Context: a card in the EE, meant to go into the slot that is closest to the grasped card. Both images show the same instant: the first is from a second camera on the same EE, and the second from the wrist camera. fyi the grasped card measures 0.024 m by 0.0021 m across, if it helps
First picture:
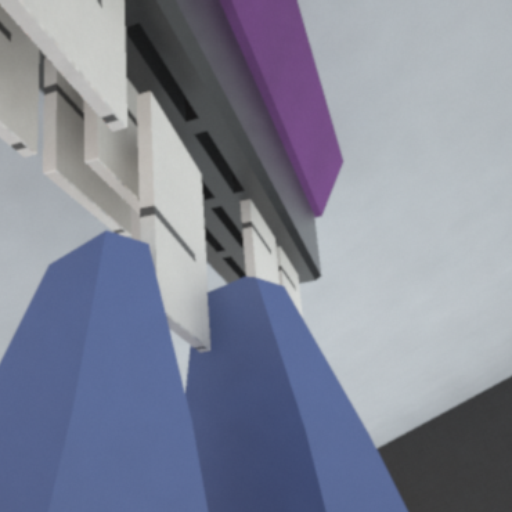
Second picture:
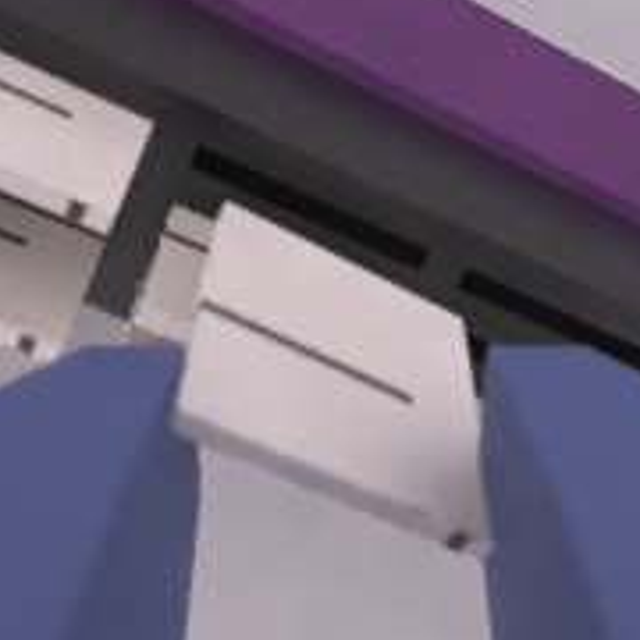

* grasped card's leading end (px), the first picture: [172, 137]
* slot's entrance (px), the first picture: [165, 78]
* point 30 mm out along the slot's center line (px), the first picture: [173, 256]
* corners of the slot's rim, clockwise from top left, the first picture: [122, 28], [139, 22], [199, 118], [185, 122]
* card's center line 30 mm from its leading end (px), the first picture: [180, 319]
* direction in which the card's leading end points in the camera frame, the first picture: [-0.03, -0.96, 0.29]
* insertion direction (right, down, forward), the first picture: [-0.04, -0.96, 0.28]
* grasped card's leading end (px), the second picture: [343, 270]
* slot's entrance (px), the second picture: [312, 210]
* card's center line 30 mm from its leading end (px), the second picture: [339, 472]
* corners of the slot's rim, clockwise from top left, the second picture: [197, 143], [431, 250], [419, 271], [187, 167]
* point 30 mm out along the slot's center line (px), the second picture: [303, 380]
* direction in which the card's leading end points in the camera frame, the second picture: [-0.03, -0.57, 0.82]
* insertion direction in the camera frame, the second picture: [-0.04, -0.58, 0.81]
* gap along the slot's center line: 8.3 mm
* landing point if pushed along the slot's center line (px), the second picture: [343, 230]
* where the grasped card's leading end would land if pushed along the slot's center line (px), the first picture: [169, 92]
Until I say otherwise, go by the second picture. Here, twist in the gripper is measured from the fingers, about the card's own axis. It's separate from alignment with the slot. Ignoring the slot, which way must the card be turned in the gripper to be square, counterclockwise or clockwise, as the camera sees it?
It must be turned counterclockwise in the gripper.
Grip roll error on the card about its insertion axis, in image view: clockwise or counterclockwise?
clockwise
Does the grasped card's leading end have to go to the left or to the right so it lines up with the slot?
left
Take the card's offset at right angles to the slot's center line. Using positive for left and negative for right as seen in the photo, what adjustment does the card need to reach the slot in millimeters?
+3.0 mm
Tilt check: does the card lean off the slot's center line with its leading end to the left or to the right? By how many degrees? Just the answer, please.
0°
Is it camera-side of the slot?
No.
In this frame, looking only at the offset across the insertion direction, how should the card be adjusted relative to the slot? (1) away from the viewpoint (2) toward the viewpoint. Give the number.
2
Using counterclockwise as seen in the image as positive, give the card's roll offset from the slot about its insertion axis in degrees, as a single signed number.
-3
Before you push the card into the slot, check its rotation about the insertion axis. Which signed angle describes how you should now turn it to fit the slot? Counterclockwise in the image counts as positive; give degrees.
+3°
